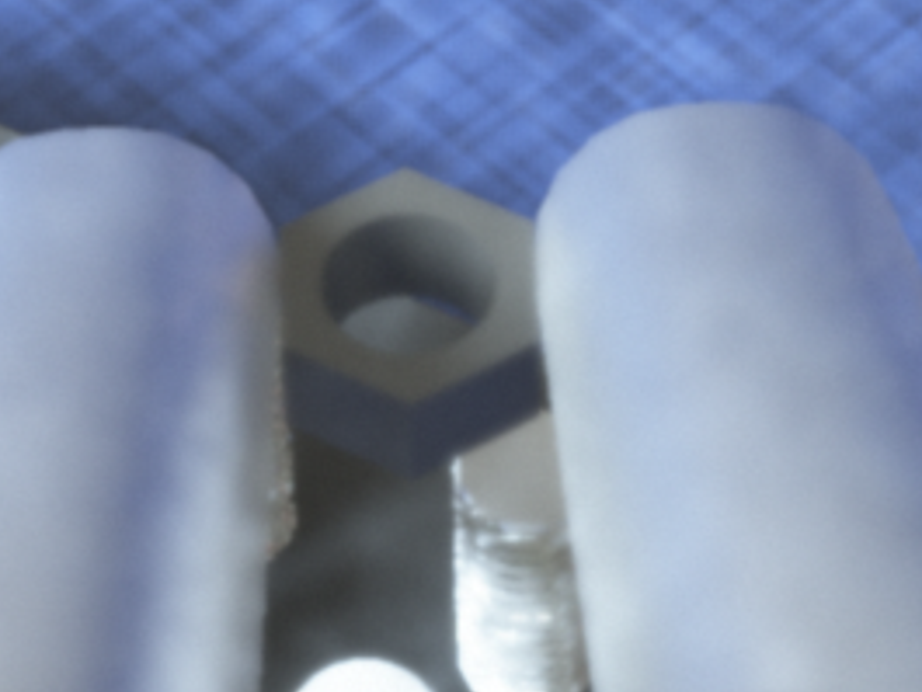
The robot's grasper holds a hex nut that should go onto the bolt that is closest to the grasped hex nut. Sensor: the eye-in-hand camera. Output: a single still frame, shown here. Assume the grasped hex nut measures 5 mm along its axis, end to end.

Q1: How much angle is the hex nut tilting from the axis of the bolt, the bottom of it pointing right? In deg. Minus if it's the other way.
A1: -1.0
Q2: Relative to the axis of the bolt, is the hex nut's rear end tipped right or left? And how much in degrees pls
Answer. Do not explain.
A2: 1.0° right
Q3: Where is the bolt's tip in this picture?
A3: [527, 466]
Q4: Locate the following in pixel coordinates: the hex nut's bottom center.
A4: [409, 364]
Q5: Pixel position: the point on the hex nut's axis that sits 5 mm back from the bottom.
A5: [408, 284]
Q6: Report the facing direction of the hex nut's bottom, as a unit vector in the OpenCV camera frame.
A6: [0.03, 0.71, 0.70]
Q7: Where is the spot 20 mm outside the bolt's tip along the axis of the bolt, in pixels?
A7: [524, 138]
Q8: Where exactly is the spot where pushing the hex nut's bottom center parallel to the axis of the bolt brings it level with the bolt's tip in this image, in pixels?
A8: [414, 469]
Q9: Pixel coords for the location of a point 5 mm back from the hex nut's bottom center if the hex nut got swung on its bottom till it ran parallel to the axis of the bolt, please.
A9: [406, 283]
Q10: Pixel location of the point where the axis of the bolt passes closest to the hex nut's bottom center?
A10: [526, 362]
